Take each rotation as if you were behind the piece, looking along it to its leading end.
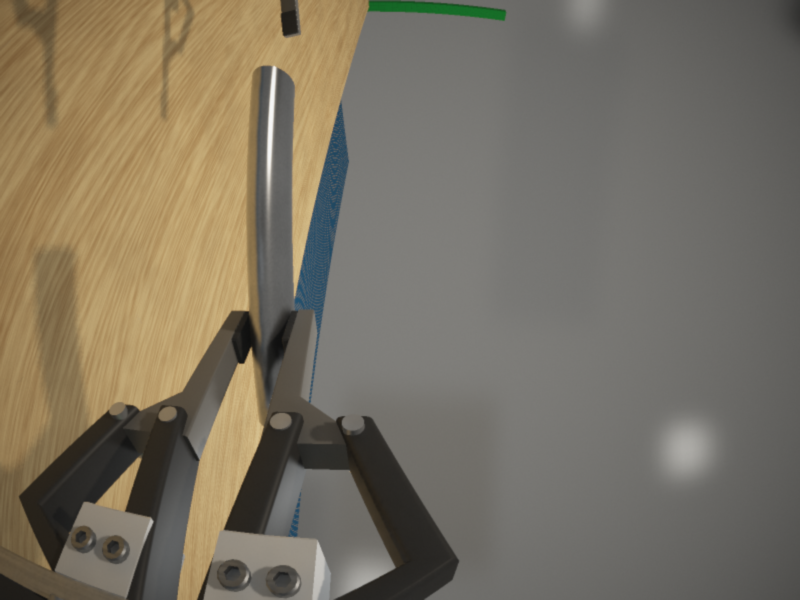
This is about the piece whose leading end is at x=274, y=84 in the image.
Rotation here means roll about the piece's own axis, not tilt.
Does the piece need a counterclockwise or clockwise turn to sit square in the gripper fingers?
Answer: counterclockwise

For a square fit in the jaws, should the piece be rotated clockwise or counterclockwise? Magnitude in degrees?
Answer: counterclockwise, 2°
